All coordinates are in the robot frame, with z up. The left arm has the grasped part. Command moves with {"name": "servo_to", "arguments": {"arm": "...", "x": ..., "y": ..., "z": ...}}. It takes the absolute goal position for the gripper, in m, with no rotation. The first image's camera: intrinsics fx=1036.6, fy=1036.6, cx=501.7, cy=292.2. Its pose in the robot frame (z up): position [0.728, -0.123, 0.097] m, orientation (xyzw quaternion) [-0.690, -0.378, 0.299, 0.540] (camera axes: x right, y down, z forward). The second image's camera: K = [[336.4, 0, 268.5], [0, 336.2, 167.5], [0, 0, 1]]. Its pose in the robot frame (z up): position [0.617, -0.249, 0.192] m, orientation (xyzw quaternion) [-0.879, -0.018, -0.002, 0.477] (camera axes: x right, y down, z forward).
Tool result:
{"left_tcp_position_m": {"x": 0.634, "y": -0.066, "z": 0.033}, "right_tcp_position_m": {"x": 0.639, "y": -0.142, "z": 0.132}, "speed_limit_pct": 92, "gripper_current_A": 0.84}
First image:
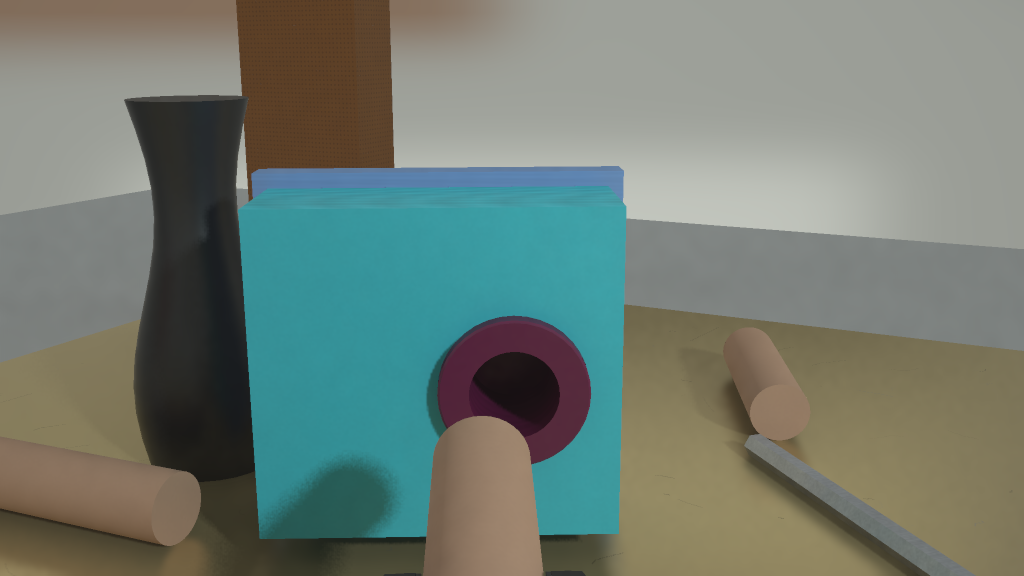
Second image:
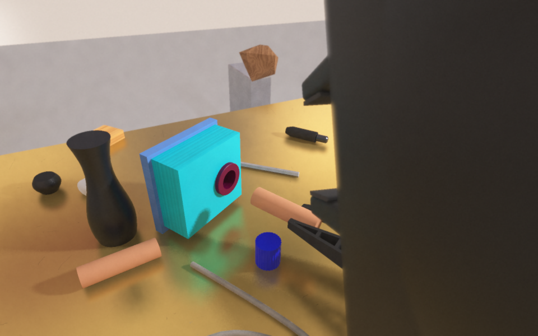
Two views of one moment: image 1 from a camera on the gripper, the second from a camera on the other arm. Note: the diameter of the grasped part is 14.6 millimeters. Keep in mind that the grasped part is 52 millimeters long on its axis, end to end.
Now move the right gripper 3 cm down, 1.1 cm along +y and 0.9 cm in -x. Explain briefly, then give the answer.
Now at {"x": 0.639, "y": -0.142, "z": 0.132}
Move by {"x": -0.009, "y": 0.011, "z": -0.030}
x: 0.639 - 0.009 = 0.630
y: -0.142 + 0.011 = -0.131
z: 0.132 - 0.030 = 0.102
So: {"name": "servo_to", "arguments": {"arm": "right", "x": 0.630, "y": -0.131, "z": 0.102}}
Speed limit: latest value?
92%
